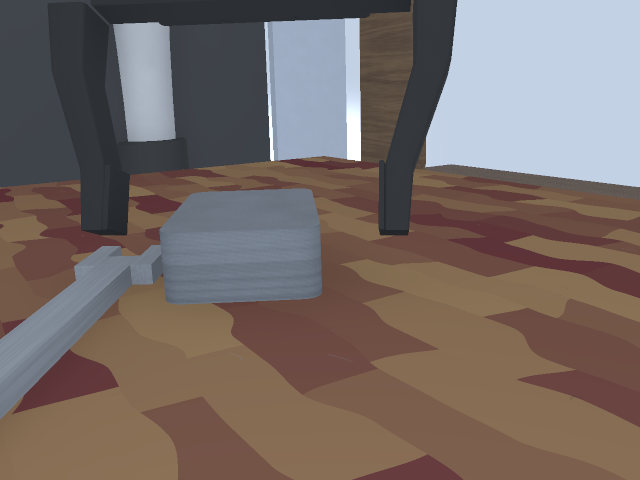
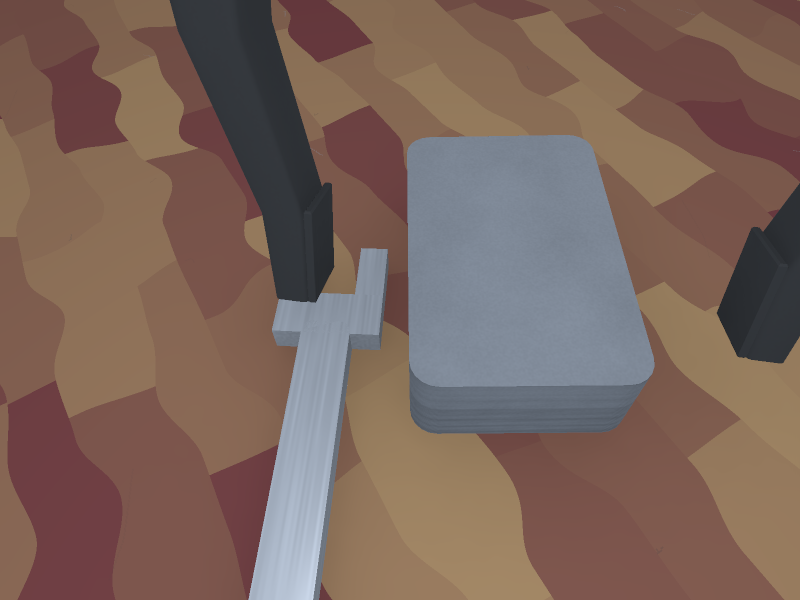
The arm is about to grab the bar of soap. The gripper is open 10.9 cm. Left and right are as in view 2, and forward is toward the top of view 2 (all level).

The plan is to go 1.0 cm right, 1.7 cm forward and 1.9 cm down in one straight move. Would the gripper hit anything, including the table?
Yes
